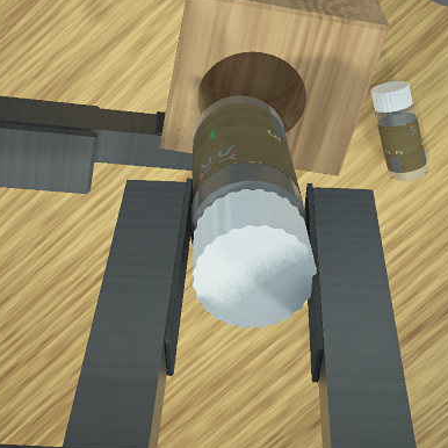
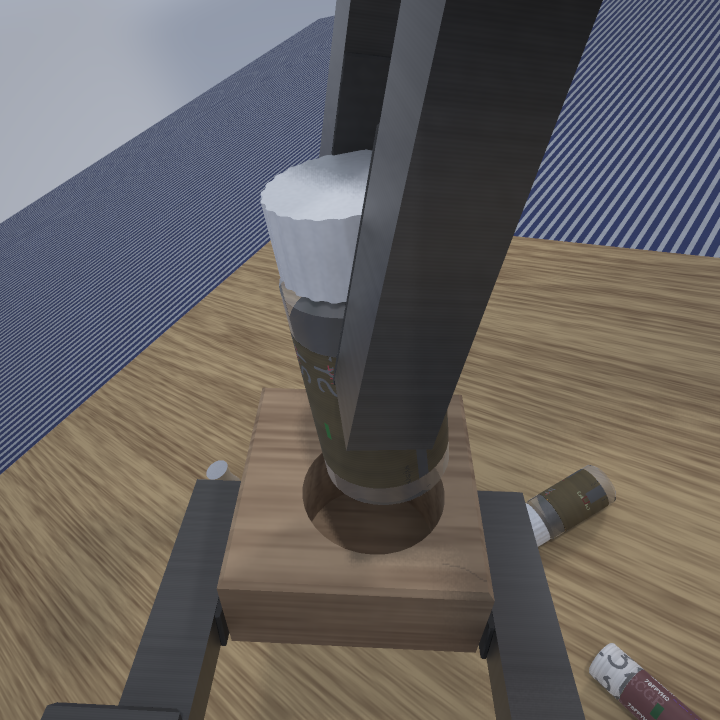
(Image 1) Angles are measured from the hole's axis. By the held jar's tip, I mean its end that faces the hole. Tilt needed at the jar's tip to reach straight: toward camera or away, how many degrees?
Toward, 8.6°
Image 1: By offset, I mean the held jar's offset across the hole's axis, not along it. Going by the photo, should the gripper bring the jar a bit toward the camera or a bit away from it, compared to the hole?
A bit toward the camera, 1.5 mm.
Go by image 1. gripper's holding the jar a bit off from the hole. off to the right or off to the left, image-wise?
to the left
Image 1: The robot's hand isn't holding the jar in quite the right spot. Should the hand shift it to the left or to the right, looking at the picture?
It should shift it to the right.
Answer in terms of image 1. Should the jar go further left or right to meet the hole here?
right
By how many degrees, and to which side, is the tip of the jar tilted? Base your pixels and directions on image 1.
3.0° to the left
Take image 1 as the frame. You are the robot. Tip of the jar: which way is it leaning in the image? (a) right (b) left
b
